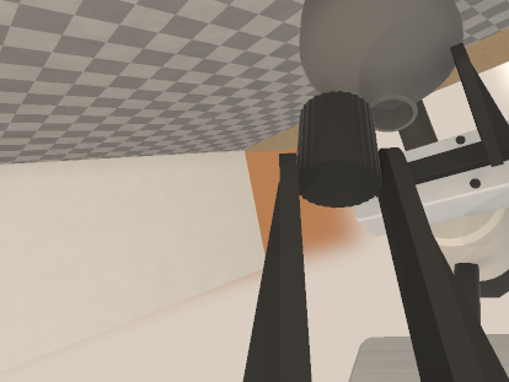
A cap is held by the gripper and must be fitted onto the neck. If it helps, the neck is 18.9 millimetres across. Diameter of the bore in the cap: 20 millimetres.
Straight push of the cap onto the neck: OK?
Not yet. Move the cap 18.6 mm right and 7.0 mm farther from the camera. Then push it straight on.

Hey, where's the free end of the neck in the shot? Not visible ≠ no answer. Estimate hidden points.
[390, 115]

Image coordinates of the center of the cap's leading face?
[336, 118]

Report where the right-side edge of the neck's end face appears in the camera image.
[418, 112]

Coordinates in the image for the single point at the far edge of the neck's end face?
[391, 132]

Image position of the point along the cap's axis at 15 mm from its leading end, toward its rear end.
[337, 153]

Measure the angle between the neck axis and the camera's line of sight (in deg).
47.1

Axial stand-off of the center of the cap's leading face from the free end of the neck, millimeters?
5.3 mm

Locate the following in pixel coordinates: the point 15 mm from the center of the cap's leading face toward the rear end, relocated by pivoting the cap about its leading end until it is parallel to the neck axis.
[337, 153]

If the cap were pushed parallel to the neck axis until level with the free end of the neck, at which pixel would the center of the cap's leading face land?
[335, 107]

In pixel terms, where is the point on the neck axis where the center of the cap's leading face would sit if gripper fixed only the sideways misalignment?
[392, 126]
